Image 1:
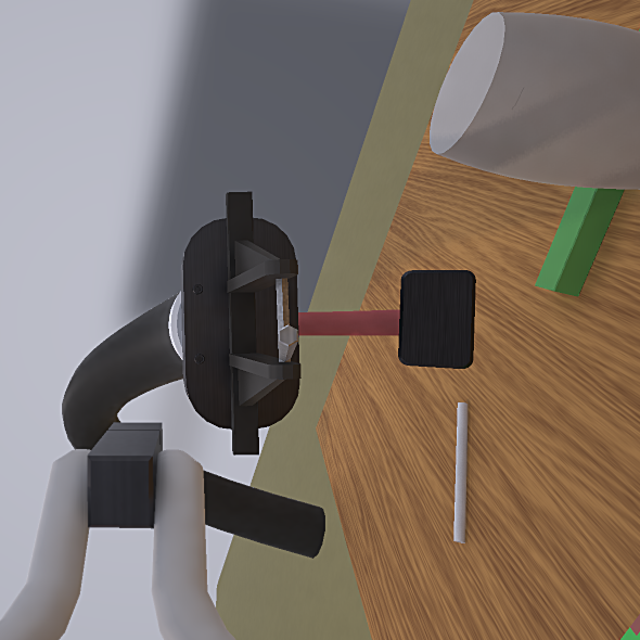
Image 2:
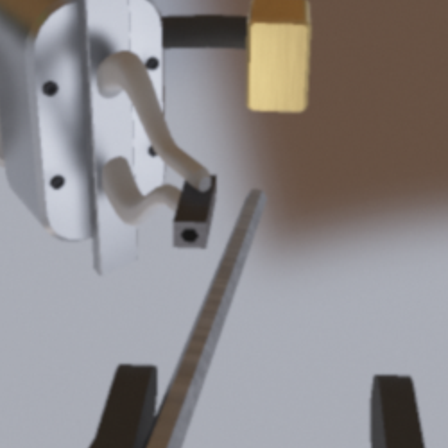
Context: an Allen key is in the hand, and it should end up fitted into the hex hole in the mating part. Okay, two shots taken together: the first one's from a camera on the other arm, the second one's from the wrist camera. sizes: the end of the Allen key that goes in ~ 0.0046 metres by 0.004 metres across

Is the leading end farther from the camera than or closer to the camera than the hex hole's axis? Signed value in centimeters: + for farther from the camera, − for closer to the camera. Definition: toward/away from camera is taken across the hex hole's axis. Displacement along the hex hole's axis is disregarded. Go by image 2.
-3.16
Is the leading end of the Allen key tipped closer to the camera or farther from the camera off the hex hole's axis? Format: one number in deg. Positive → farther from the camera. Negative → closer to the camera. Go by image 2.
8
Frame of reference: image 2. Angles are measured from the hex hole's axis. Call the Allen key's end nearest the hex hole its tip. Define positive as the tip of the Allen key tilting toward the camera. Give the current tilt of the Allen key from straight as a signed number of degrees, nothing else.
-8
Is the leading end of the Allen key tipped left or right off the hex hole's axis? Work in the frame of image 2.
Right
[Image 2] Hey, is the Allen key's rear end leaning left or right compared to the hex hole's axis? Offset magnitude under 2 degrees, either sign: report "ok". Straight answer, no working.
Left
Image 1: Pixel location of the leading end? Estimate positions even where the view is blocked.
(288, 335)
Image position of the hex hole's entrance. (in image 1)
(138, 449)
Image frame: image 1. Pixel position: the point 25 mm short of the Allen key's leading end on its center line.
(286, 344)
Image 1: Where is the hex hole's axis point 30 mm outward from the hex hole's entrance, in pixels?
(150, 419)
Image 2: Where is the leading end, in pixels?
(256, 197)
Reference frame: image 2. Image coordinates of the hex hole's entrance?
(189, 235)
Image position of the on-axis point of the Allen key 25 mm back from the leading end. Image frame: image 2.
(235, 253)
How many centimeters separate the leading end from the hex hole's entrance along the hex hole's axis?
2.53 cm
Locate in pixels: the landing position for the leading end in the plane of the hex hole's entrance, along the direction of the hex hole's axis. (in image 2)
(263, 140)
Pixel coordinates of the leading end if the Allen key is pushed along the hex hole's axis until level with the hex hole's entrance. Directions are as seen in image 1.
(317, 337)
